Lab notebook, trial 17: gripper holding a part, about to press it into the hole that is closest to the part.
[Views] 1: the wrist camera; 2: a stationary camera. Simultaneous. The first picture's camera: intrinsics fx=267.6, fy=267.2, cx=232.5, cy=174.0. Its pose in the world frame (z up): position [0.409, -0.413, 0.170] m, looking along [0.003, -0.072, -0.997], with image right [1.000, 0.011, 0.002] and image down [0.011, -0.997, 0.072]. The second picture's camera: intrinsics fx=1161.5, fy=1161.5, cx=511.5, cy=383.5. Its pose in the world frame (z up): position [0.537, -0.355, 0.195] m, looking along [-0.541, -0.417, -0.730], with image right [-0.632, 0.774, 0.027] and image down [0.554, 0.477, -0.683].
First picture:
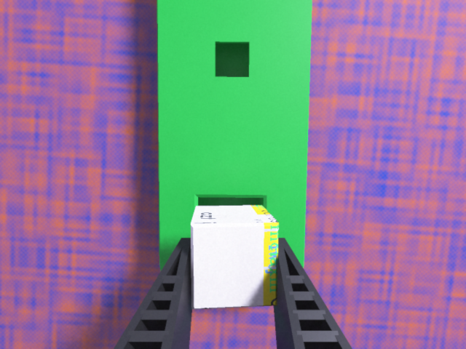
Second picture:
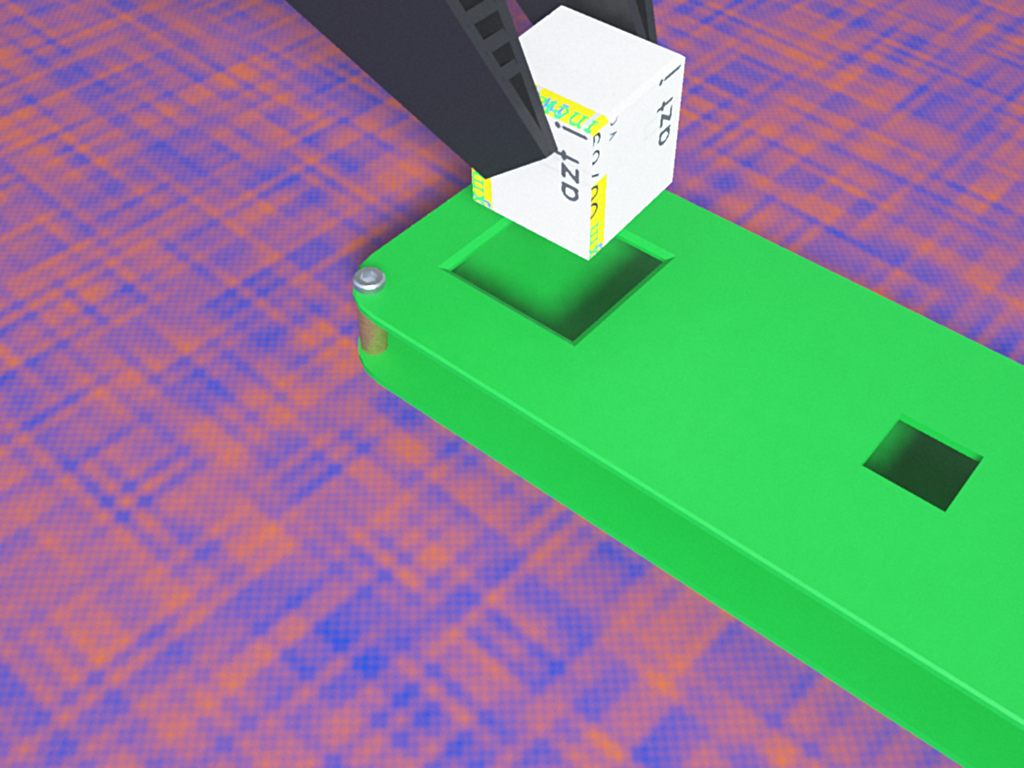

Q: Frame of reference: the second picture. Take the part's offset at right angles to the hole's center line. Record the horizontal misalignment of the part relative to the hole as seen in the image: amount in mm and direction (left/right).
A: 2 mm right
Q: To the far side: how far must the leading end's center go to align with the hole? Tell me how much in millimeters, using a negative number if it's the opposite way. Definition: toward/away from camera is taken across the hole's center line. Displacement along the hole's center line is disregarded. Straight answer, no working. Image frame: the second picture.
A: 1
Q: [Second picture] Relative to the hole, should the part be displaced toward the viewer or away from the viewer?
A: Away from the viewer
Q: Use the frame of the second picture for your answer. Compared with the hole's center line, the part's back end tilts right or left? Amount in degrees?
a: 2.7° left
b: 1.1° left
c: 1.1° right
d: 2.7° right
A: a
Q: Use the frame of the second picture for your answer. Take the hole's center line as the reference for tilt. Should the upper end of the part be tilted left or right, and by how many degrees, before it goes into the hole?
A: Right, 2.7 degrees
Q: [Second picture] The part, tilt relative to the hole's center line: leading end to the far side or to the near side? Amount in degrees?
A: 3.5° to the far side
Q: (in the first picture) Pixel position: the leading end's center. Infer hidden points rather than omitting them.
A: [229, 237]
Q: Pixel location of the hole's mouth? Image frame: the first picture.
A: [230, 230]
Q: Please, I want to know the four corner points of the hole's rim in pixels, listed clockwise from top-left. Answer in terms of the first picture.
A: [197, 197], [263, 198], [262, 262], [197, 261]
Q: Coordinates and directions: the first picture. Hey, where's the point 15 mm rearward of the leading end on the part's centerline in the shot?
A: [232, 252]
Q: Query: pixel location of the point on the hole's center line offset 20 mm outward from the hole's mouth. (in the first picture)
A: [229, 246]
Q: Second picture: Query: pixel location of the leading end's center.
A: [573, 194]
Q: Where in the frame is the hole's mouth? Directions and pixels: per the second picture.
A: [558, 261]
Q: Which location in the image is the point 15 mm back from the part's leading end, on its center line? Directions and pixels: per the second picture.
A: [574, 121]
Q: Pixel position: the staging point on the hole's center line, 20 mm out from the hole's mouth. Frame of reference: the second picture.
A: [564, 169]
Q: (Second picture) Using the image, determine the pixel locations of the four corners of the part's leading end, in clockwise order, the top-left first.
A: [480, 202], [560, 135], [665, 185], [587, 258]
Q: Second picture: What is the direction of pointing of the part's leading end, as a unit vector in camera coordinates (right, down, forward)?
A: [0.02, 0.64, 0.77]
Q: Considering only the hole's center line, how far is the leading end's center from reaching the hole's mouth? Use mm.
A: 16 mm
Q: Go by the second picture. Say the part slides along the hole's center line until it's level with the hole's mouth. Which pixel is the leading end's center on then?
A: [567, 264]
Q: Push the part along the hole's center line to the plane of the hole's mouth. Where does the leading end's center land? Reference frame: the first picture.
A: [229, 226]
